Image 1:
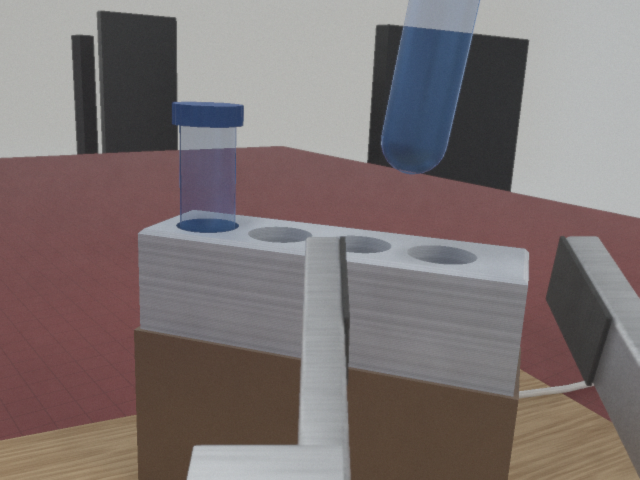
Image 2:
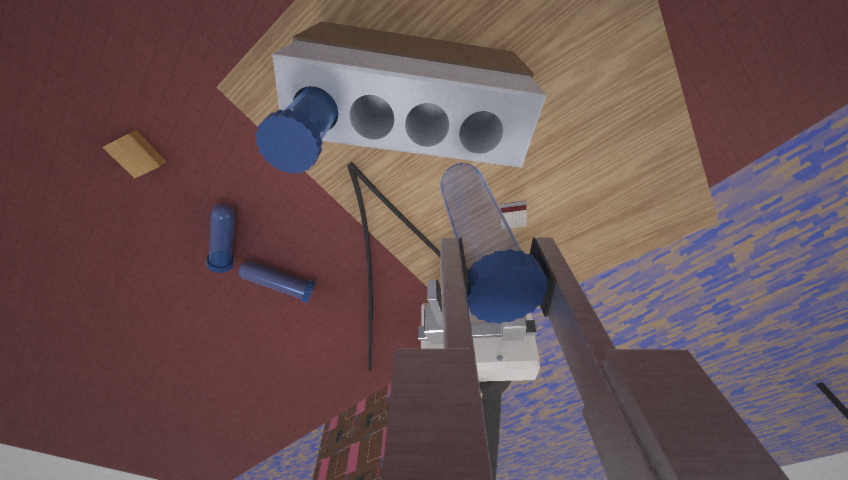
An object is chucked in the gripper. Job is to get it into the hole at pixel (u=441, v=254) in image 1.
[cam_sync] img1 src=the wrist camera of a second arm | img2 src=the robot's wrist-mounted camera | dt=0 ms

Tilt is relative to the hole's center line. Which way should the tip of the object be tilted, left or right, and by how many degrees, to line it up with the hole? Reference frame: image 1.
Right, 7 degrees

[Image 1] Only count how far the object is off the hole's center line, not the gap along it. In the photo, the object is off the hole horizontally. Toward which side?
The left side

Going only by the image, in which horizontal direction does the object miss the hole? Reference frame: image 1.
Leftward

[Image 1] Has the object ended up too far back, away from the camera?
No

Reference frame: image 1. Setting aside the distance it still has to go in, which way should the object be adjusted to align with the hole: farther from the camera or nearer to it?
Farther

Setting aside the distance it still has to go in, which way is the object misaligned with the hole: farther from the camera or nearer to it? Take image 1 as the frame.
Nearer
